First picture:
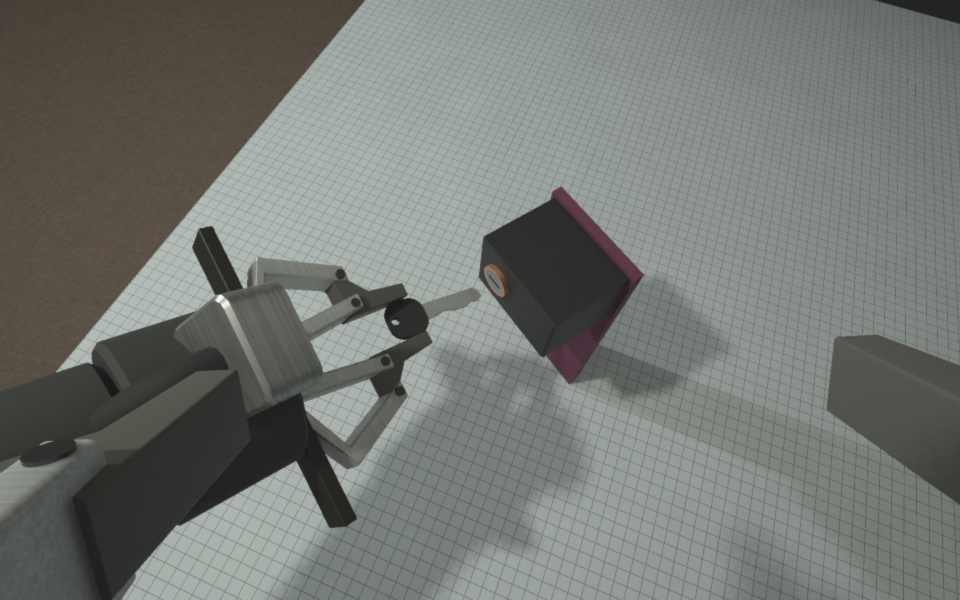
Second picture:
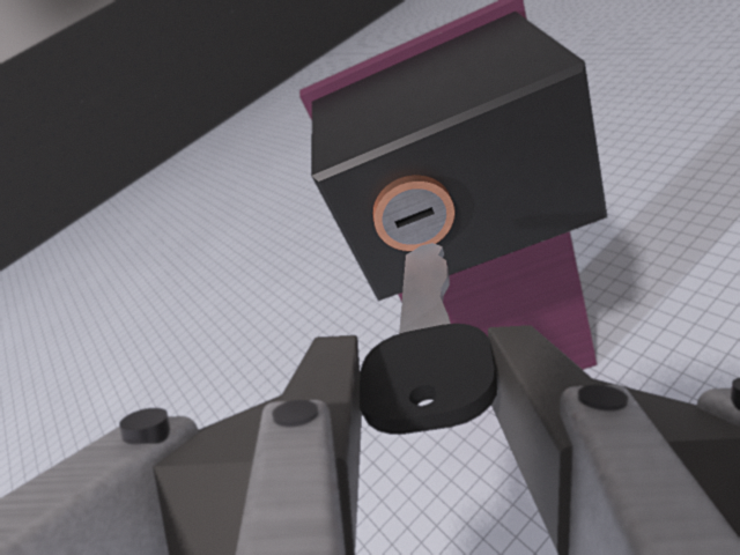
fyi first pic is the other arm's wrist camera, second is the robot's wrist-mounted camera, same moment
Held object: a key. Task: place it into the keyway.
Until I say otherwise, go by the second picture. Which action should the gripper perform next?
Swing the key's back end 8 degrees right and 11 degrees away from the camera, pivoting on its tip. Turn it 5 degrees counterclockwise, as seen from its back end. Shift the key 0.9 mm left and 2.0 mm towards the camera. Then slide it straight in.
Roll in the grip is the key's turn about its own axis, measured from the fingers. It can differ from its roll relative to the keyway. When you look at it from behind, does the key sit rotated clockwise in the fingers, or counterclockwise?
counterclockwise
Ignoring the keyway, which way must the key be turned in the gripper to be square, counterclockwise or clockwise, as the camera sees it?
It must be turned clockwise in the gripper.
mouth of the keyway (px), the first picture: (494, 281)
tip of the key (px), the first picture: (479, 293)
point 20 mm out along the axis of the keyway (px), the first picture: (463, 300)
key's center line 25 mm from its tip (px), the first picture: (437, 307)
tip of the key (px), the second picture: (427, 248)
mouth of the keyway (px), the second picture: (414, 217)
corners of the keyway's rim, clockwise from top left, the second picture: (394, 221), (431, 206), (434, 213), (397, 228)
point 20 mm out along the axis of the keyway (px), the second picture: (429, 269)
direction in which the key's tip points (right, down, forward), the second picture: [0.10, -0.49, 0.87]
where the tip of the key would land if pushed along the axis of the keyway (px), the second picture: (420, 223)
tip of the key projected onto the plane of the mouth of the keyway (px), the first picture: (494, 284)
